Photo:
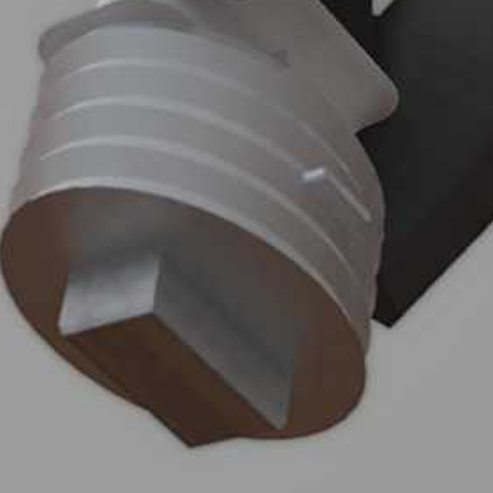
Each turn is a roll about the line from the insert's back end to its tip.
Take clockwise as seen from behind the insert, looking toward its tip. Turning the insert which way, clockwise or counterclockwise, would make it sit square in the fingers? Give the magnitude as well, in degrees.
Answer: 16° counterclockwise

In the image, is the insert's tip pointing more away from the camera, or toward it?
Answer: toward

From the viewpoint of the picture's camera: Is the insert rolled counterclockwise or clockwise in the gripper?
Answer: counterclockwise
